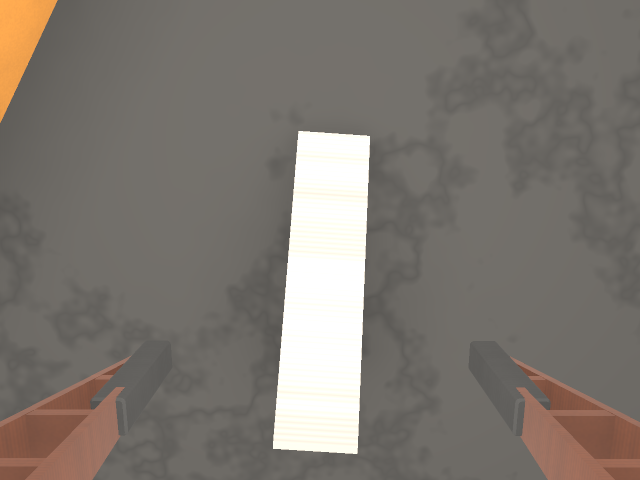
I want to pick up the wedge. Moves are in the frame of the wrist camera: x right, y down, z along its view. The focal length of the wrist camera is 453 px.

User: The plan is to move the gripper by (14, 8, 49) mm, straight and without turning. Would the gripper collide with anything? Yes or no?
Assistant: Yes

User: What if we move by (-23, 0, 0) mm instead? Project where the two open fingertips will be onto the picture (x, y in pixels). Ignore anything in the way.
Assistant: (89, 354) and (386, 355)
